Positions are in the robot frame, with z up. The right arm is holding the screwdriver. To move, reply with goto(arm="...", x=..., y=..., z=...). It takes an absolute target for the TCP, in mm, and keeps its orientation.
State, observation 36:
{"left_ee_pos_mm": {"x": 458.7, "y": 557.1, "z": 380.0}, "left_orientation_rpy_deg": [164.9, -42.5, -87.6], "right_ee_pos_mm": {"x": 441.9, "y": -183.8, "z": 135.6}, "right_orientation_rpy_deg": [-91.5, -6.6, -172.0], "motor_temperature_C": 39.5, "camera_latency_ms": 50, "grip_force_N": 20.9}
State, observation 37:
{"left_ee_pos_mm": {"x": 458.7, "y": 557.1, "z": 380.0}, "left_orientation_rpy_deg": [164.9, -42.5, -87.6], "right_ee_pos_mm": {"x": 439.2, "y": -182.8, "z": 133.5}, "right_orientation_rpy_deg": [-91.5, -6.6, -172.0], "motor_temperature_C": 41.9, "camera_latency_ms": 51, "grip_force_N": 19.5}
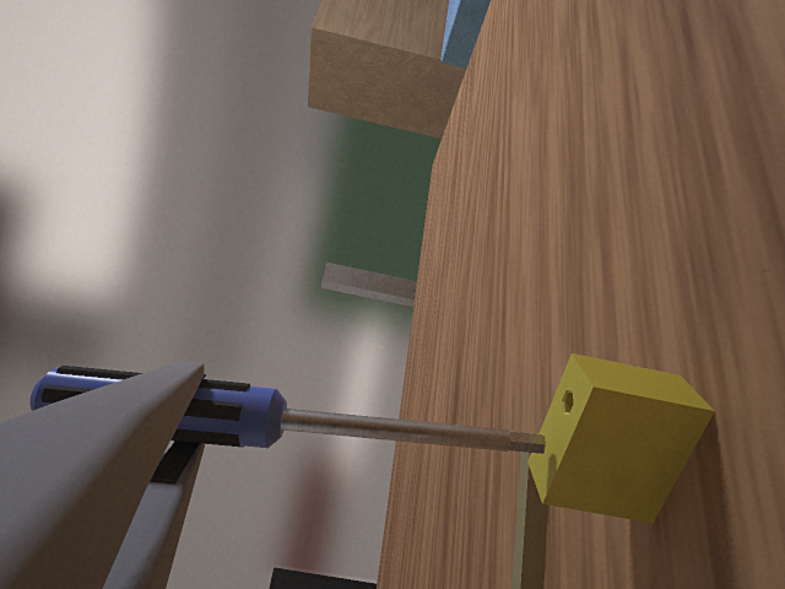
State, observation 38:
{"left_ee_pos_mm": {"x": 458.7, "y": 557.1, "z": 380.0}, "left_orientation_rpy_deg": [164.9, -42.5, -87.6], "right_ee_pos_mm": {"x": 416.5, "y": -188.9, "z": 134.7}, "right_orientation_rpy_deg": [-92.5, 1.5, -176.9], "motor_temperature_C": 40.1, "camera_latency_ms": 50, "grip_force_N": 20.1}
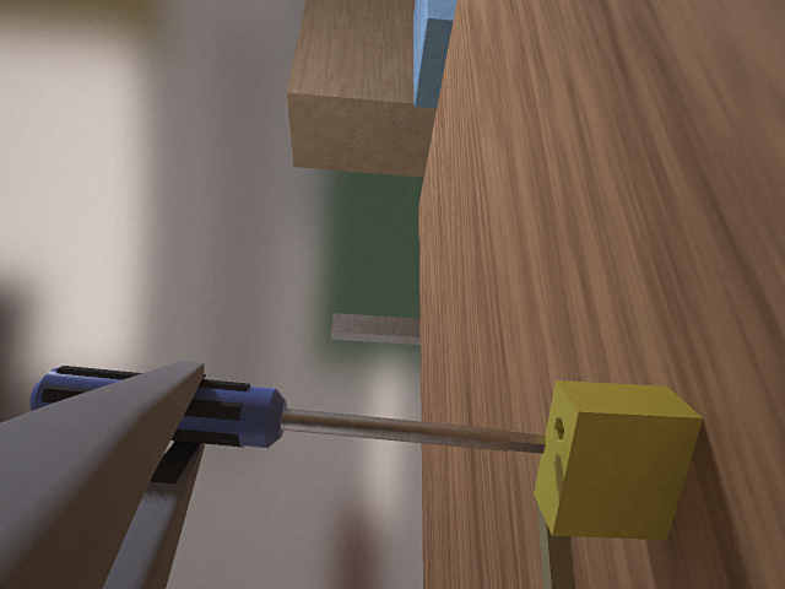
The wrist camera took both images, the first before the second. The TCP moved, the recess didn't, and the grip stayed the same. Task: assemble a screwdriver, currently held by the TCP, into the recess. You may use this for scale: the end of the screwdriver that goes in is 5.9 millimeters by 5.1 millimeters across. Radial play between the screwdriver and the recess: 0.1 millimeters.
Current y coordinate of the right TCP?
-188.9 mm

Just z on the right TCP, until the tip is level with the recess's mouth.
goto(arm="right", x=416.5, y=-188.9, z=131.0)

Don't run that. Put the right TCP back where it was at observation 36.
goto(arm="right", x=441.9, y=-183.8, z=135.6)
